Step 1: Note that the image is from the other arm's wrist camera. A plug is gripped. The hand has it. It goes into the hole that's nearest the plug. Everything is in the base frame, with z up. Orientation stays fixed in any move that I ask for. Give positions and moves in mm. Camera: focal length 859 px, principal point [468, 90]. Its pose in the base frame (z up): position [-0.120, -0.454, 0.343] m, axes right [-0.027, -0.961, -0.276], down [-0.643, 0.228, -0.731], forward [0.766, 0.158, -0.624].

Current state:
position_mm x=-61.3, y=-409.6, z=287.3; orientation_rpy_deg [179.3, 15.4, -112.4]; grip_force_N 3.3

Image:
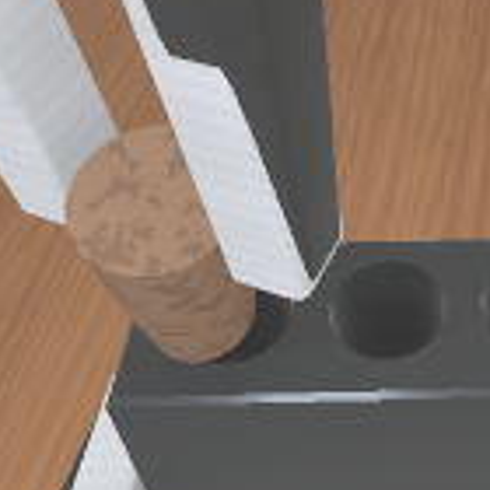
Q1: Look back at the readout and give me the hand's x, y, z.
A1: x=-61.3, y=-409.6, z=287.3

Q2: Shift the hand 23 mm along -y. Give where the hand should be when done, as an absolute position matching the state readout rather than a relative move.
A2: x=-61.3, y=-432.6, z=287.3

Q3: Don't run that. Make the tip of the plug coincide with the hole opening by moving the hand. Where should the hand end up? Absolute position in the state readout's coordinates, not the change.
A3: x=-56.8, y=-409.6, z=280.3
